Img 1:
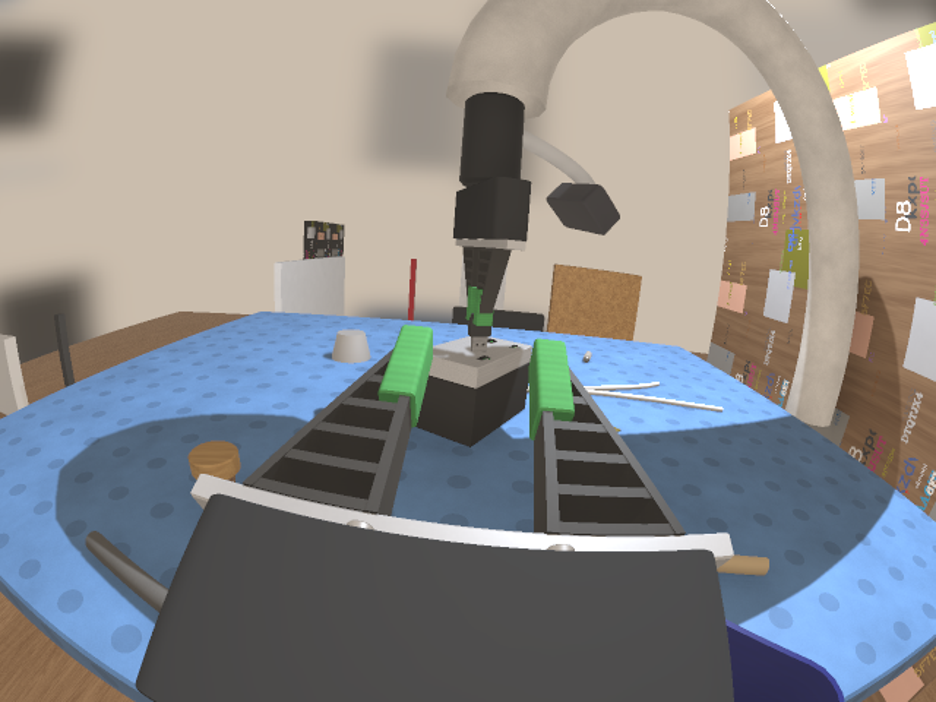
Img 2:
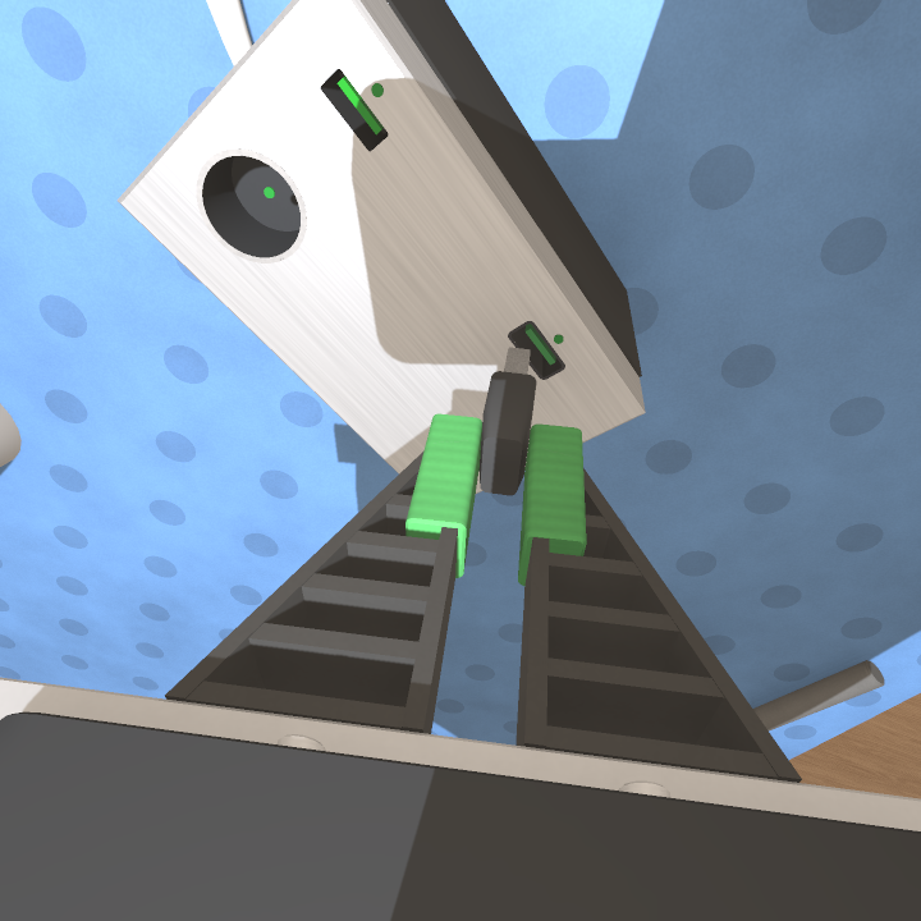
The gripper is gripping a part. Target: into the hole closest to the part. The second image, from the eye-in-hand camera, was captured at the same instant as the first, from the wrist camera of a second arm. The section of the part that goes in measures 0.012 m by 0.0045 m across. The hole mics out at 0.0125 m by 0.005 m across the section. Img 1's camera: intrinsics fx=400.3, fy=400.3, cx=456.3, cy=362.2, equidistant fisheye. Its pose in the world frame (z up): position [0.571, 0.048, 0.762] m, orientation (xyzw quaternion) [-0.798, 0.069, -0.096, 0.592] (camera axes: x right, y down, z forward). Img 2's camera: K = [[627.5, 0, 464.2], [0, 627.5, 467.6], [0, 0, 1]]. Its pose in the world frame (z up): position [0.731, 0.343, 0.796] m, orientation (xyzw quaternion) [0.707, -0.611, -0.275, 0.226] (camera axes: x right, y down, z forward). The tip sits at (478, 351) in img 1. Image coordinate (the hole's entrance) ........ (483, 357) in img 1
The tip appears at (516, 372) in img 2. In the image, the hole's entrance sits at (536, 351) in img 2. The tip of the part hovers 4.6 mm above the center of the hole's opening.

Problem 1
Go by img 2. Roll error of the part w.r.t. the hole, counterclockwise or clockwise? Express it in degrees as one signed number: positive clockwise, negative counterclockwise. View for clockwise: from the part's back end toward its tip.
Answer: 40
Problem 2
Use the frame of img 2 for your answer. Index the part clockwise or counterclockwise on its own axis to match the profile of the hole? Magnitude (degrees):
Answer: Counterclockwise, 40 deg
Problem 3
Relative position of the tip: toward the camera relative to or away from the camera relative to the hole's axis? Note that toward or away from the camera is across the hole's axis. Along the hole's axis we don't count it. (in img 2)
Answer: Away
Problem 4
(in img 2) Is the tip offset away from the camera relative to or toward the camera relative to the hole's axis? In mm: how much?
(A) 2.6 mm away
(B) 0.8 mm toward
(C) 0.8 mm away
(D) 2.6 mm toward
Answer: A
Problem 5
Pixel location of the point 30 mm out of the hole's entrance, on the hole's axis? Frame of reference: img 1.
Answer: (486, 320)
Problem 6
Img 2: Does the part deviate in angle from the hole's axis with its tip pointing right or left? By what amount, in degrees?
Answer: Right, 2 deg
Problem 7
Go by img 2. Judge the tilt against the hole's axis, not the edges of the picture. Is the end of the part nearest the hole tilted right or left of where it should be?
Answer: right
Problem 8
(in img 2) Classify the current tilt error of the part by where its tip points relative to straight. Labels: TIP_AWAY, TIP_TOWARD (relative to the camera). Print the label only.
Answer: TIP_TOWARD
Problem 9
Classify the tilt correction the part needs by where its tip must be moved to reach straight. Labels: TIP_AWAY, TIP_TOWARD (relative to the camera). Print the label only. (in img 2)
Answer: TIP_AWAY
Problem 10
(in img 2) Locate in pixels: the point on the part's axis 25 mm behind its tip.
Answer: (503, 451)
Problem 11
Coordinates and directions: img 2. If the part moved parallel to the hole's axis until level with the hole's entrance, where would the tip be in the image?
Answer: (517, 360)
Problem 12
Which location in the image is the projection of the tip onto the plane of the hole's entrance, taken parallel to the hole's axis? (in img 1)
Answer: (478, 356)
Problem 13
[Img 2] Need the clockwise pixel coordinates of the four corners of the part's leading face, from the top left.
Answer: (508, 346), (530, 349), (524, 397), (503, 394)
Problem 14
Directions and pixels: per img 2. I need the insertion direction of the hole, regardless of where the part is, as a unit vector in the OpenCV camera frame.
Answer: [0.11, -0.66, 0.75]
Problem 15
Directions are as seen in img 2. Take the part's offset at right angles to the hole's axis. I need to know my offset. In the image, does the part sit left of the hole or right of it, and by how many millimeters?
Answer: Left of it, 3.8 mm
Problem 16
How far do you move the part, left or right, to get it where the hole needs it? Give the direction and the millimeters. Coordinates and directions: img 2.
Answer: 3.8 mm right
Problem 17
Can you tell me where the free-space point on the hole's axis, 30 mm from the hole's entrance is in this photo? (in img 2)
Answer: (532, 440)
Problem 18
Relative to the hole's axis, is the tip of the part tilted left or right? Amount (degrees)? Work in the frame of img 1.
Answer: Right, 3 deg
